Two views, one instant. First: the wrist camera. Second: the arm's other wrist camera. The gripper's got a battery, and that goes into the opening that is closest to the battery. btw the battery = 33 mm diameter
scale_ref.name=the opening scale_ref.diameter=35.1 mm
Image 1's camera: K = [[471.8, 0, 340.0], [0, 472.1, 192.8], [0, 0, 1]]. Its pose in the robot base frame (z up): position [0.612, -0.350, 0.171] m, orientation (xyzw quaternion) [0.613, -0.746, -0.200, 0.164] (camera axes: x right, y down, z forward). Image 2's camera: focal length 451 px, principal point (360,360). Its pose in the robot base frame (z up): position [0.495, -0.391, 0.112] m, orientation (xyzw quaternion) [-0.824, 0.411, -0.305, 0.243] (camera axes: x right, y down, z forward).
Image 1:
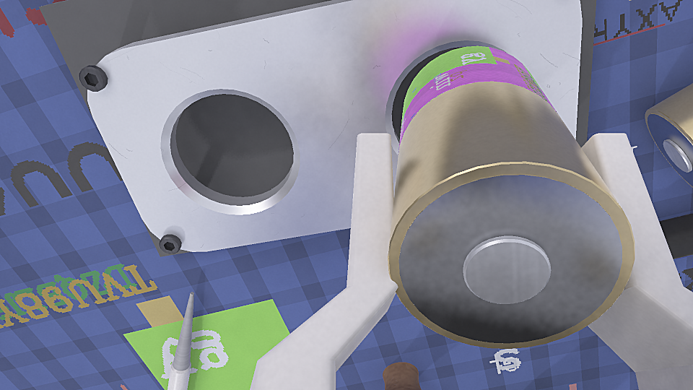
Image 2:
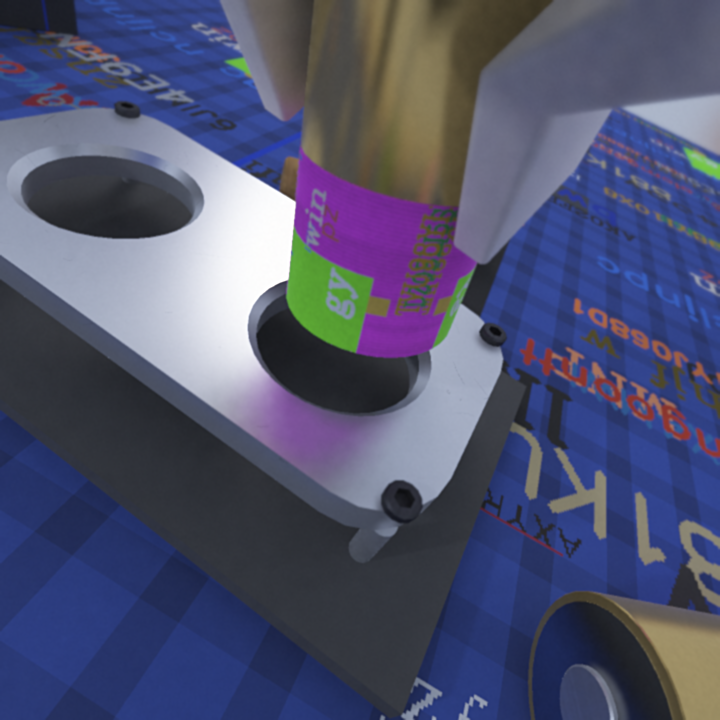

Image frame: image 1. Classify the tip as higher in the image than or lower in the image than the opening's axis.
higher

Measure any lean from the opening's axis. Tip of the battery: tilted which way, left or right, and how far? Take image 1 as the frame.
9° to the right

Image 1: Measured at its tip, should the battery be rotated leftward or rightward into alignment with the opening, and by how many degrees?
Leftward, 9°

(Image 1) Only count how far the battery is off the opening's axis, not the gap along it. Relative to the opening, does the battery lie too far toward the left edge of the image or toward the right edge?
It lies too far toward the right edge.

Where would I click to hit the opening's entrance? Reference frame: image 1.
(457,115)

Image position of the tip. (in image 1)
(469,112)

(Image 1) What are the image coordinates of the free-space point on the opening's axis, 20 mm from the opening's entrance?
(476,145)

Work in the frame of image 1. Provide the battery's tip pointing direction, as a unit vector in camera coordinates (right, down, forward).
[0.15, -0.50, 0.85]

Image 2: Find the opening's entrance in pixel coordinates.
(343,337)

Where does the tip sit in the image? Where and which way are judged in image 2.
(370,303)

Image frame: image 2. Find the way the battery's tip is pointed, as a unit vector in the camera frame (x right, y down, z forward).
[-0.19, 0.73, 0.65]

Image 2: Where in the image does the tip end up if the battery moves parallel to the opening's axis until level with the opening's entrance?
(357,332)

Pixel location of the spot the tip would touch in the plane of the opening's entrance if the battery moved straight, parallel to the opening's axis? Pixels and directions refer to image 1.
(461,101)

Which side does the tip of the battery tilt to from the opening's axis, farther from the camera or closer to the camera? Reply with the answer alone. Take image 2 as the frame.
closer

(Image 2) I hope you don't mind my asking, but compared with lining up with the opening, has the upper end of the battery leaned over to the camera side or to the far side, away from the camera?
Far side
